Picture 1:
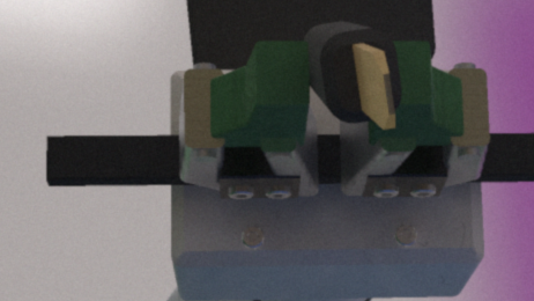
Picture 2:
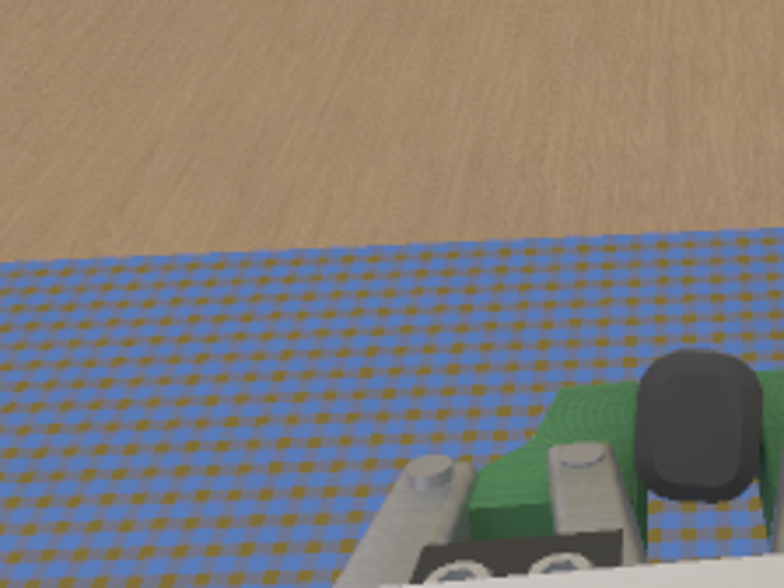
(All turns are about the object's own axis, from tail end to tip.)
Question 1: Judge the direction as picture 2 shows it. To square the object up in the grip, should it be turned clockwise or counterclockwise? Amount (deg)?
8.4° counterclockwise

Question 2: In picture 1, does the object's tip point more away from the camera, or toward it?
Toward

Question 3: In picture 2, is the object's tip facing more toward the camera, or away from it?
Away
